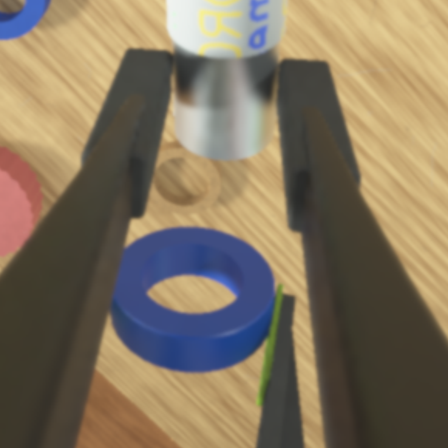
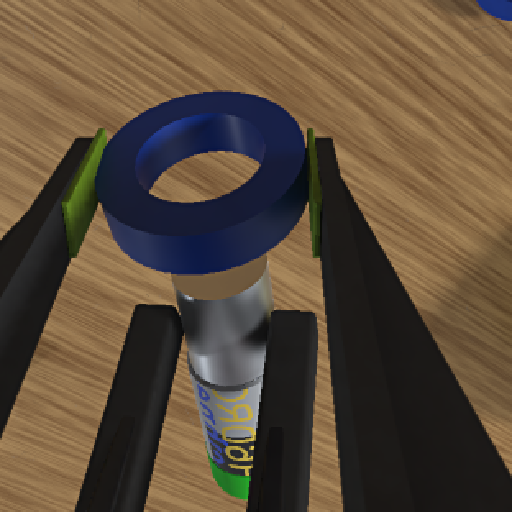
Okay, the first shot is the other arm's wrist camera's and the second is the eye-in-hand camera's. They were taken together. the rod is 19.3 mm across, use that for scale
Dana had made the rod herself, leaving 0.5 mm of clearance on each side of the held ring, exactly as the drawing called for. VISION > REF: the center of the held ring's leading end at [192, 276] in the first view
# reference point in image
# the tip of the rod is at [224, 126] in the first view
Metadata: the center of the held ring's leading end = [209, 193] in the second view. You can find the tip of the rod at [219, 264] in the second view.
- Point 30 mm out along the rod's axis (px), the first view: [222, 236]
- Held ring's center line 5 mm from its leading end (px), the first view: [191, 296]
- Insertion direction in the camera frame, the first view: [-0.03, -0.84, -0.54]
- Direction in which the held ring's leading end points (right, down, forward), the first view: [0.01, -0.92, -0.39]
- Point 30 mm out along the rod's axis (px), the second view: [194, 133]
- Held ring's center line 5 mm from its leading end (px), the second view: [203, 170]
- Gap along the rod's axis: 27 mm
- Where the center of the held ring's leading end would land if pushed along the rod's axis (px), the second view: [232, 317]
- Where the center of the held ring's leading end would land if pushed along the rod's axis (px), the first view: [191, 174]

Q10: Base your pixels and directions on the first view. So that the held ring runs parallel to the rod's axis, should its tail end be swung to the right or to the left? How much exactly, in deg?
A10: 2° right

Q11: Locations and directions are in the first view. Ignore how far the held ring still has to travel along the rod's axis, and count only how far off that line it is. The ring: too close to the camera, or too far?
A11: Too close

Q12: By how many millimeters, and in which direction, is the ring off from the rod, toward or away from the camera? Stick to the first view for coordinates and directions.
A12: 13 mm toward the camera

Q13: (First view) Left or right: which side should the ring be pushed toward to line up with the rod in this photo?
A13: right

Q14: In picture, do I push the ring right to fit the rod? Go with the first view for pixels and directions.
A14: Yes

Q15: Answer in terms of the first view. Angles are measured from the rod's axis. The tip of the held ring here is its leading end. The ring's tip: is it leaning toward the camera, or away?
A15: away

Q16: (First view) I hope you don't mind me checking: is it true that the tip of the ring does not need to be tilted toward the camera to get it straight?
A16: No
